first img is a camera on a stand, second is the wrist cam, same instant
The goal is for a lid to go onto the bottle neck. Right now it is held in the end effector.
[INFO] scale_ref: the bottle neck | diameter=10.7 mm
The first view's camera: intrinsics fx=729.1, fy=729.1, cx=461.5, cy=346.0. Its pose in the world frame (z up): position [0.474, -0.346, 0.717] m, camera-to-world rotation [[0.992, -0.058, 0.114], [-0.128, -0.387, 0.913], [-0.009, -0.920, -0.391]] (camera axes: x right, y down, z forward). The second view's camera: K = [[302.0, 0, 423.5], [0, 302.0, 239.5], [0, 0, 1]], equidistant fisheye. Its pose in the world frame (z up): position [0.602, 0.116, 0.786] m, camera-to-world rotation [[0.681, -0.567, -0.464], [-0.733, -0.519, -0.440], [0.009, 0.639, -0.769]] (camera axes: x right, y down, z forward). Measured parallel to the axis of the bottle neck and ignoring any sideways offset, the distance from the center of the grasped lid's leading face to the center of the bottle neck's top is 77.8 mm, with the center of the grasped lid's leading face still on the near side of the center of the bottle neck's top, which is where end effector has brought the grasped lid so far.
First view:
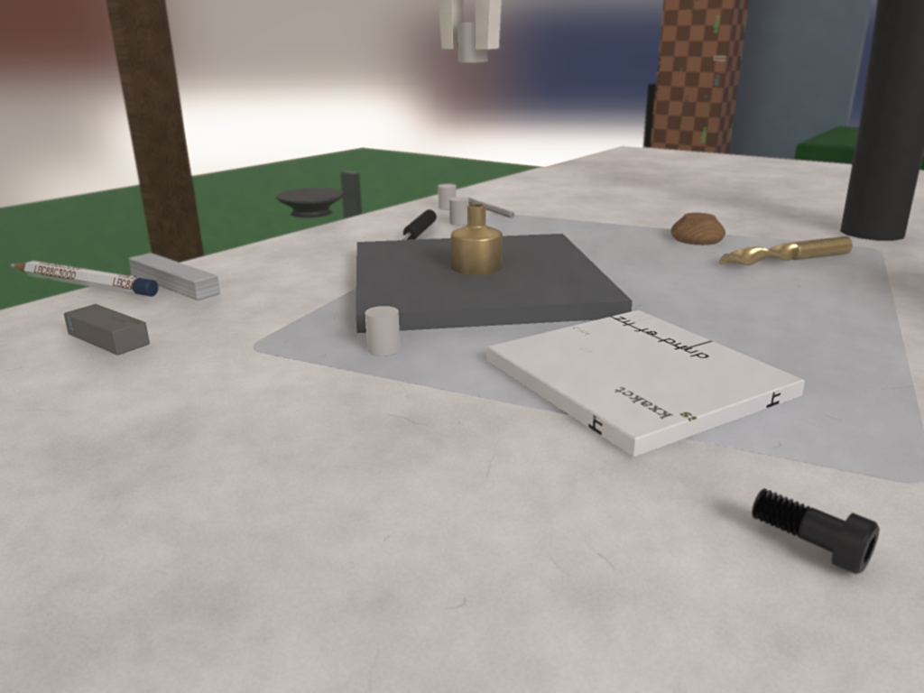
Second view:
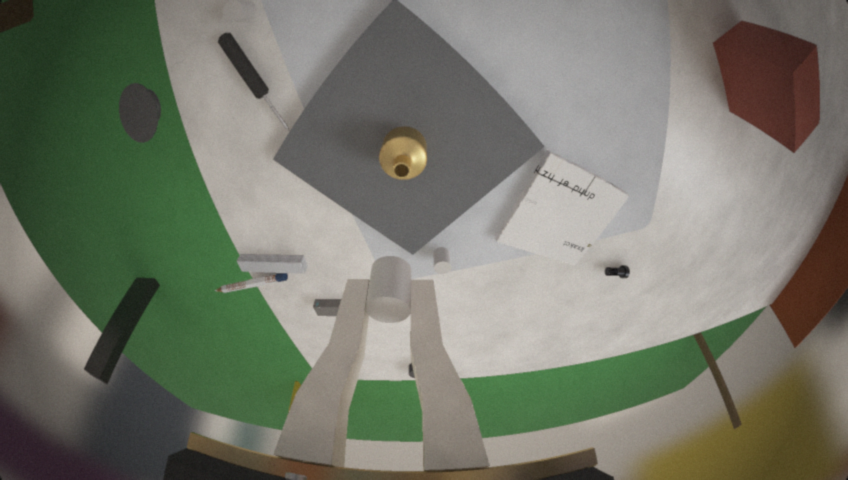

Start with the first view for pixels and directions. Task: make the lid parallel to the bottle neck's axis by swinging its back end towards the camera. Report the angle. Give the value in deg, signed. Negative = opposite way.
-1
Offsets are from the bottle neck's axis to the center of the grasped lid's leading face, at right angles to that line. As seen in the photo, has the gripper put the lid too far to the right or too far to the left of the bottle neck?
It has put it too far to the left.
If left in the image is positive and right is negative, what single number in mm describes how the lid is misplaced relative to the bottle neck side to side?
+1.8 mm
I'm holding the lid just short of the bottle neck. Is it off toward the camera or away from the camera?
It's off toward the camera.
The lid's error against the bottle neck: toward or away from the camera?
Toward
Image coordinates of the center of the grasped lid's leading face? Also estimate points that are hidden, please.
[473, 61]
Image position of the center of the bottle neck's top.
[476, 205]
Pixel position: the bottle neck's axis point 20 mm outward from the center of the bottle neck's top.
[476, 170]
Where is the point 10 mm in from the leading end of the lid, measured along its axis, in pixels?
[472, 41]
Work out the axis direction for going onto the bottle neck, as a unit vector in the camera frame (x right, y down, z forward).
[0.01, 0.92, 0.39]
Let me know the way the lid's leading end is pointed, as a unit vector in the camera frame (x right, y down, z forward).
[0.02, 0.91, 0.41]
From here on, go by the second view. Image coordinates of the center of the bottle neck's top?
[401, 170]
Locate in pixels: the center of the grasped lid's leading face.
[391, 269]
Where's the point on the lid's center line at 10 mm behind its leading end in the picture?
[389, 289]
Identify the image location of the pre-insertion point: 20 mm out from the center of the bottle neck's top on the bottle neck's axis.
[399, 187]
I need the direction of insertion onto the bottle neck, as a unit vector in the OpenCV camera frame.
[-0.01, -0.64, 0.77]
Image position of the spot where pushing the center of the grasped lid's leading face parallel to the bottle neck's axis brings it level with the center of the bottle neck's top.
[401, 175]
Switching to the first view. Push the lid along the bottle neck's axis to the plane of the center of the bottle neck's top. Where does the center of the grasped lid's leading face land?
[473, 206]
